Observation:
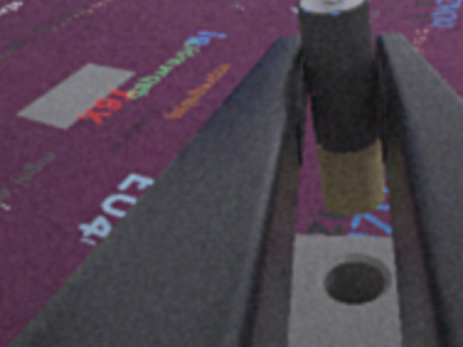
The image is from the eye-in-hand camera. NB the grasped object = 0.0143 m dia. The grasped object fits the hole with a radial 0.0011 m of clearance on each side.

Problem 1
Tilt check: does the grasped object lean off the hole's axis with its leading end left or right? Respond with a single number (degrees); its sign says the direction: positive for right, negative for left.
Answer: 5

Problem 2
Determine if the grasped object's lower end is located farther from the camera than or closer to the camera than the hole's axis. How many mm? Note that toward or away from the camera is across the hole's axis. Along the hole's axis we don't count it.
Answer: Closer, 2.1 mm

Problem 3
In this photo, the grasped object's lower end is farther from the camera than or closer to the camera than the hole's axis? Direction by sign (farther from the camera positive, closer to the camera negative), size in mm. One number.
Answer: -2.1

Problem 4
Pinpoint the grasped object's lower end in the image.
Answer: (354, 197)

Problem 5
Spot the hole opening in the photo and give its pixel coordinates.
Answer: (354, 278)

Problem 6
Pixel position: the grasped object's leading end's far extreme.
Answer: (354, 179)

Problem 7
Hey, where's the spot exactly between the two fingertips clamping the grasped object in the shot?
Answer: (340, 61)

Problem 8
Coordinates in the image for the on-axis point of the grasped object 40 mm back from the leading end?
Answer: (337, 45)

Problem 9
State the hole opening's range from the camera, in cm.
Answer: 16.9 cm

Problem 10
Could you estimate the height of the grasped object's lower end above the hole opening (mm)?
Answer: 30.6 mm

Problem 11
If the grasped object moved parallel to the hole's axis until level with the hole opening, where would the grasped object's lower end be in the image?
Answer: (354, 284)

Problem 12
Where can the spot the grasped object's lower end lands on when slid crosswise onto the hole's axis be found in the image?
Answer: (354, 192)

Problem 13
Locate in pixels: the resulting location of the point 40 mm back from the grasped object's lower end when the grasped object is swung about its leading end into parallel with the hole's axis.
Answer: (353, 44)
